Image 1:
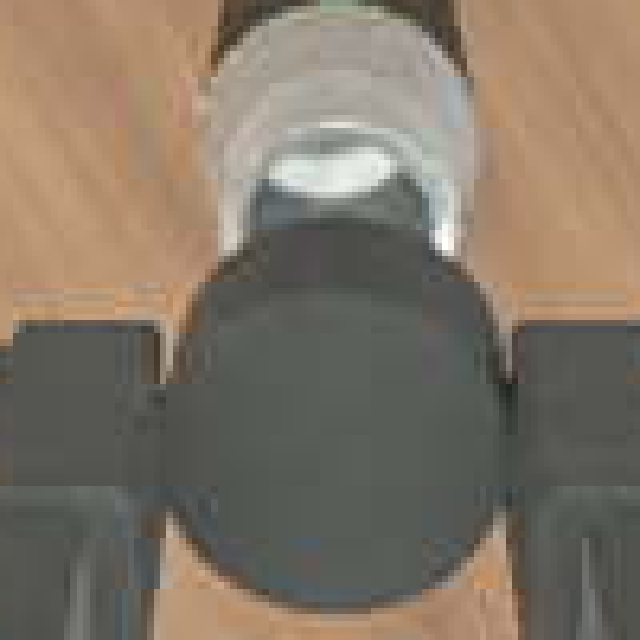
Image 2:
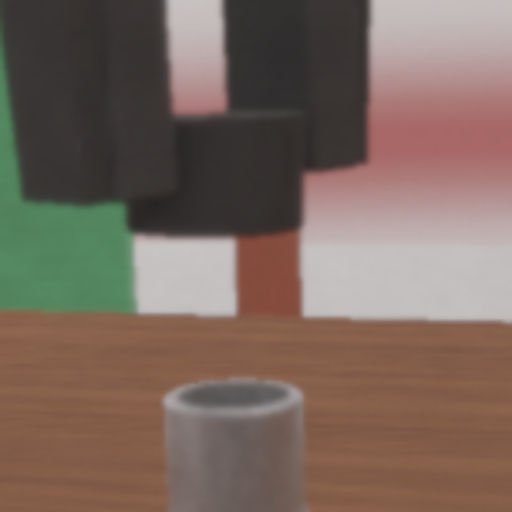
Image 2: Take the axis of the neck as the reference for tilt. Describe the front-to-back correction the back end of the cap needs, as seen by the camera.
Leaning toward the camera

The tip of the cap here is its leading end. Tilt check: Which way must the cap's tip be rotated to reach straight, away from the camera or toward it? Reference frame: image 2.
The tip must be rotated 2° away from the camera.

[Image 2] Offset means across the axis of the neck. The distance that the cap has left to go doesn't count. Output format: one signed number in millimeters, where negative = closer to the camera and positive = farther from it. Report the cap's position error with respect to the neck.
1

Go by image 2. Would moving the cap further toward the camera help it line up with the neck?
Yes

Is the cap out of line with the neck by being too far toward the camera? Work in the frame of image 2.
No

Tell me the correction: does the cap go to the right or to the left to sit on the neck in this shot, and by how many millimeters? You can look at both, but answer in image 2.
To the right, 1 millimeter

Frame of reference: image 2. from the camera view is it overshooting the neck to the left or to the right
to the left
